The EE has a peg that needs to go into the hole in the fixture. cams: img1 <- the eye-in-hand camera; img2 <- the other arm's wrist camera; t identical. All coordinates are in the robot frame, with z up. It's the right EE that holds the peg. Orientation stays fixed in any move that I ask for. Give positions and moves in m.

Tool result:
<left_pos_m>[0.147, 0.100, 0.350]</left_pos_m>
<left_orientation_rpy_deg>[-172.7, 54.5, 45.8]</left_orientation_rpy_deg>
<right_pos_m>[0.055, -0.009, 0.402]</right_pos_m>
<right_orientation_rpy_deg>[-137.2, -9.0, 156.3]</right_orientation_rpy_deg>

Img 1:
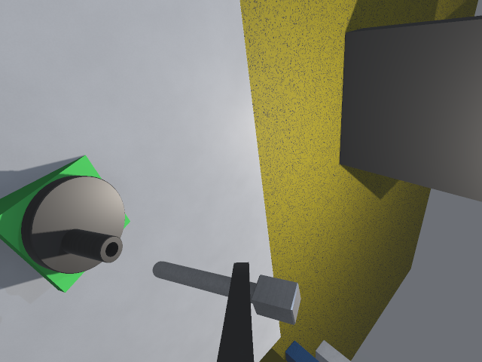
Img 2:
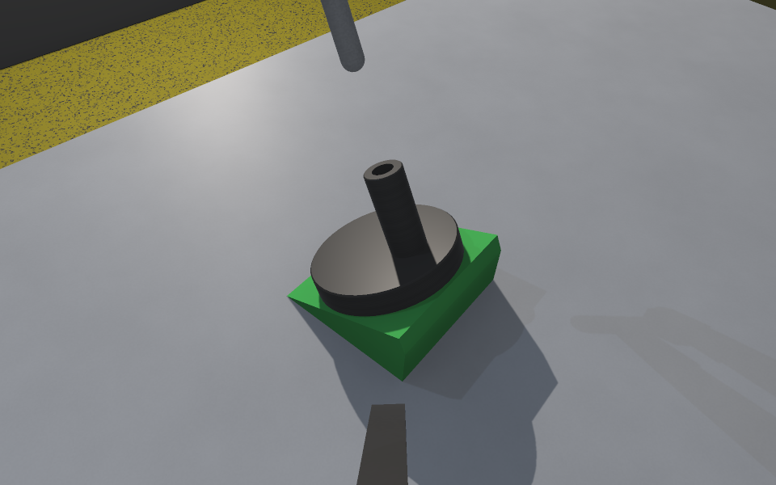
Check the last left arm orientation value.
[-172.7, 54.5, 45.8]
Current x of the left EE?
0.147 m
